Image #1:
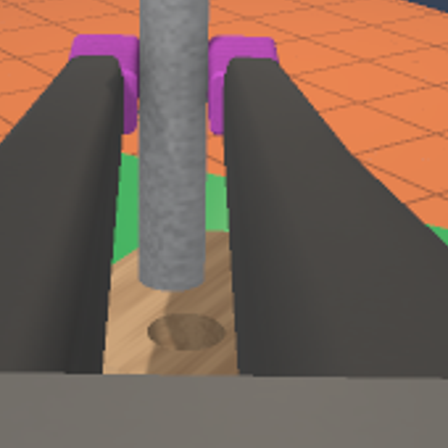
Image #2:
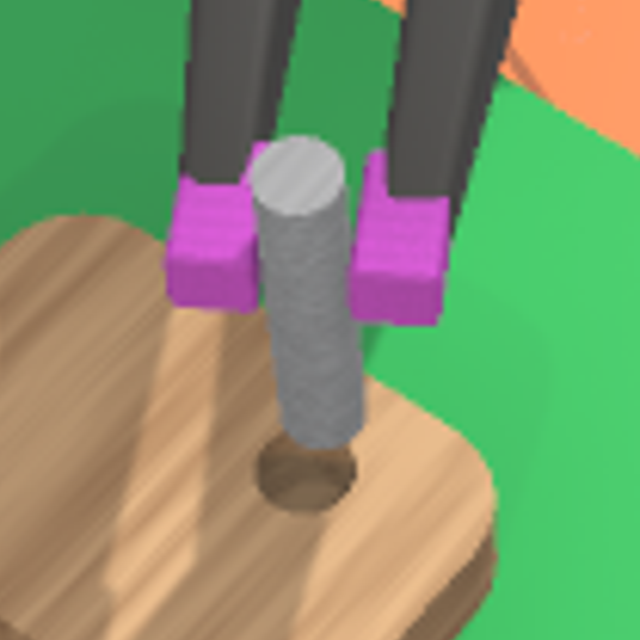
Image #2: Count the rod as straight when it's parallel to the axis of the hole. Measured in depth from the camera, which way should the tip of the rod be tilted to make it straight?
Toward the camera
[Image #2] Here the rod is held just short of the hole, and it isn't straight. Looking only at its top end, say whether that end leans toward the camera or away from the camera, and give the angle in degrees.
Toward the camera, 2°
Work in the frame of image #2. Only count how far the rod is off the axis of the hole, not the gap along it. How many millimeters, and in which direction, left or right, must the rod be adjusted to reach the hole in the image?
2.5 mm, left
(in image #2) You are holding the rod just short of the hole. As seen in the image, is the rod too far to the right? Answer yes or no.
Yes
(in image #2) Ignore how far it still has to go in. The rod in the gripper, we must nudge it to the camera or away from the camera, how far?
To the camera, 1.3 mm.
